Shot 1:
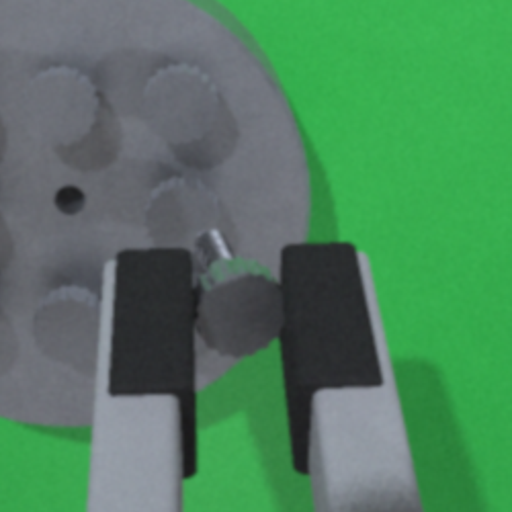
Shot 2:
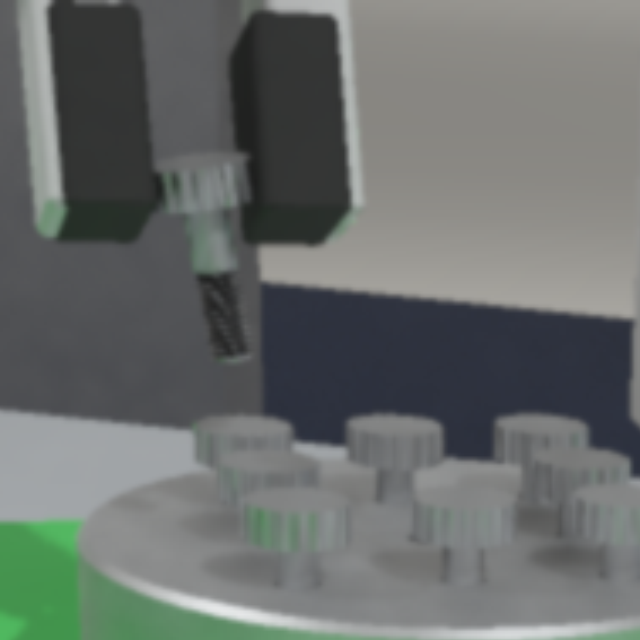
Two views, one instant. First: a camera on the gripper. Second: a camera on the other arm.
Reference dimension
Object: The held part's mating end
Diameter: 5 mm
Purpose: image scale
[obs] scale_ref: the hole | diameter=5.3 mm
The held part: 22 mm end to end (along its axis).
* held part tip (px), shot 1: (209, 243)
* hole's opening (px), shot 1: (69, 200)
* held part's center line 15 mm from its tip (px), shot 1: (231, 291)
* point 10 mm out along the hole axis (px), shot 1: (63, 224)
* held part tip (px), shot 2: (232, 357)
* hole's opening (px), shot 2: (427, 538)
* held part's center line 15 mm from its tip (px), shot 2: (207, 222)
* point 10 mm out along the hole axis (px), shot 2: (428, 455)
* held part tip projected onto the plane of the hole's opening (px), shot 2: (236, 545)
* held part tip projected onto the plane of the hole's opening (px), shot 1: (206, 187)
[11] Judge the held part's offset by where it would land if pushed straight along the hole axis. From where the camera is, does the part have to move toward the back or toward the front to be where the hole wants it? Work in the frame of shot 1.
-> back
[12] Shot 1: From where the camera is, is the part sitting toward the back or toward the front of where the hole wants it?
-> front
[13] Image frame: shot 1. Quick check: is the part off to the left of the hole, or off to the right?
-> It's off to the right.
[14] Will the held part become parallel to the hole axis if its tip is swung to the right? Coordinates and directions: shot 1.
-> yes
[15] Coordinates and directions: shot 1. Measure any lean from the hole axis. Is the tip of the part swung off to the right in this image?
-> No.
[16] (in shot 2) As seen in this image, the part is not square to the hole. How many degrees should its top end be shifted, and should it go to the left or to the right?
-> 9 degrees, to the right
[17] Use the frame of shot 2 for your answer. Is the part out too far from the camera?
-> No
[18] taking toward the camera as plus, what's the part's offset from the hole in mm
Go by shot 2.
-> +6 mm
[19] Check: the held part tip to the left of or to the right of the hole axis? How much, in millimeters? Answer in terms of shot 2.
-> 22 mm left
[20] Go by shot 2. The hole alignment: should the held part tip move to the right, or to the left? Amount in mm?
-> 22 mm right
